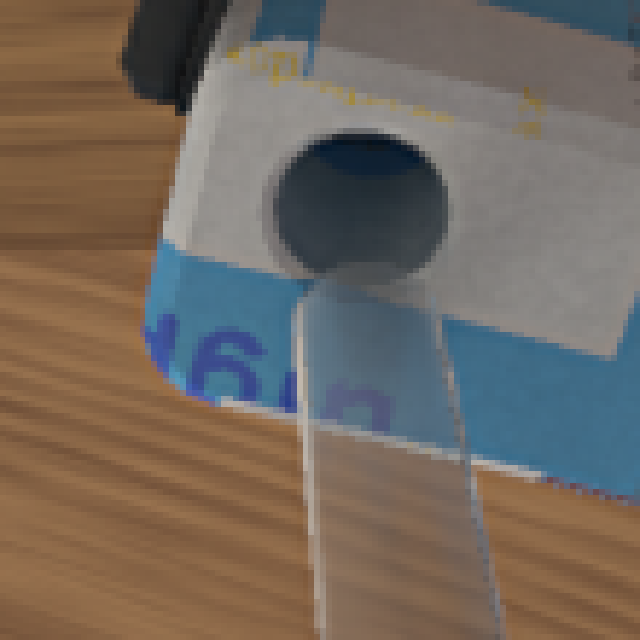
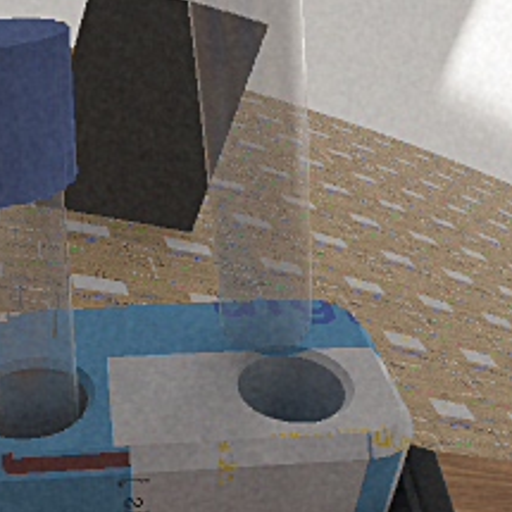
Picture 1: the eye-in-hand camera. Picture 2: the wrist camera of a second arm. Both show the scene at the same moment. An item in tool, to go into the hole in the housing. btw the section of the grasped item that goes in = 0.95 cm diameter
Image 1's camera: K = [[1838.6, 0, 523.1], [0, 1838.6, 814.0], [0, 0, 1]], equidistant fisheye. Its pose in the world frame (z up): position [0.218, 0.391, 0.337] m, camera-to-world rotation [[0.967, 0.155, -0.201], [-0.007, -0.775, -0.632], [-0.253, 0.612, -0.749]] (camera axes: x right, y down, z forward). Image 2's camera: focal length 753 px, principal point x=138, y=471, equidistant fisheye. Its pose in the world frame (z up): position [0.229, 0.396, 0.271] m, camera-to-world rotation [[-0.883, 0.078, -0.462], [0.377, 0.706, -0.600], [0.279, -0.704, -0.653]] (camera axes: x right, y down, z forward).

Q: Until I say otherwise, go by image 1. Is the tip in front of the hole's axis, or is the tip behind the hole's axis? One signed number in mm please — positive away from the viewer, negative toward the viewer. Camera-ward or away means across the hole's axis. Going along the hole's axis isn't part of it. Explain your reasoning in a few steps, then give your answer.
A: Image 1: tip at x=365, y=318, hole at x=361, y=215
Image 2: tip at x=265, y=328, hole at x=292, y=381
Let g be the gap along the axis, d the offset away from image 1's camera, and s the offset to the right in image 1
s ≈ 0.9 mm
In image 1 it looks 6.6 mm out along the axis: 0.43 g + 0.91 d - 0.01 s = 6.6
In image 2 it looks 5.1 mm out along the axis: 0.8 g + 0.53 d - 0.29 s = 5.1
Solving: g = 2.8 mm, d = 6.0 mm
Answer: 6.0
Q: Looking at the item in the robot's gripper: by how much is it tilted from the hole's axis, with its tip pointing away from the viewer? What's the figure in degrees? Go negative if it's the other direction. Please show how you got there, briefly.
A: If it were straight, the item would be seen about 28° from end-on
It's seen about 31° from end-on
Its back end leans 31 - 28 = 3° away from the viewer, so its tip points toward the viewer
Answer: -3
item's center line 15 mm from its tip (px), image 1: x=384, y=450
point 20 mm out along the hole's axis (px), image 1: x=344, y=370
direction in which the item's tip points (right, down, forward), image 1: [-0.14, -0.72, 0.68]
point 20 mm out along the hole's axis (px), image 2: x=317, y=202
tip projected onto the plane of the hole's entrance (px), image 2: x=263, y=349
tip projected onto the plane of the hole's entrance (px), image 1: x=367, y=298
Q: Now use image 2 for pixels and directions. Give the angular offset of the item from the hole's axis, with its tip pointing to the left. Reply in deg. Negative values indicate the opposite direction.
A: -7
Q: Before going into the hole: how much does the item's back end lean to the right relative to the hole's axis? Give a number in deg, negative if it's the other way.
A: -7
